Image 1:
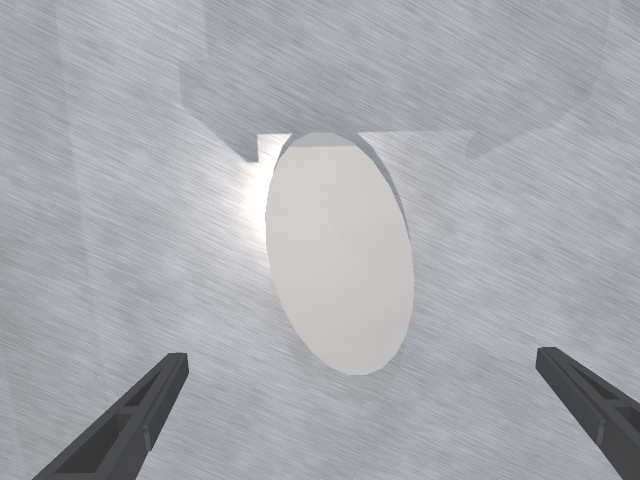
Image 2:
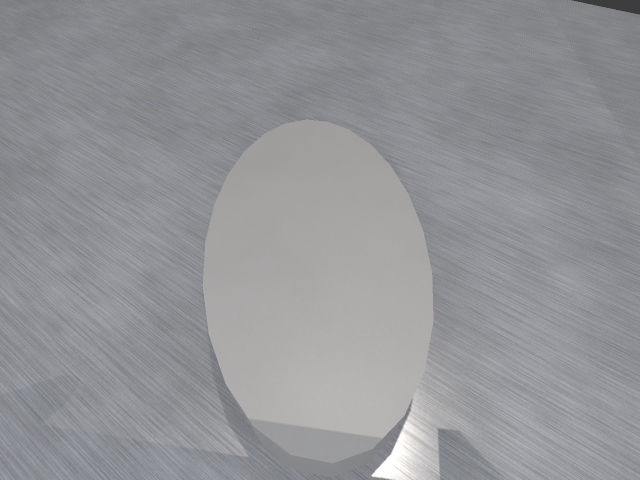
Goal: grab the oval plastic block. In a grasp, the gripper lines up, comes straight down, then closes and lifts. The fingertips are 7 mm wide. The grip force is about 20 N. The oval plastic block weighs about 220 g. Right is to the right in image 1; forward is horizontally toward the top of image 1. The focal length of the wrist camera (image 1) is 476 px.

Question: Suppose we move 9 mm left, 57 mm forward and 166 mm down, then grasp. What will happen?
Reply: A finger catches its edge, and pushes it aside.
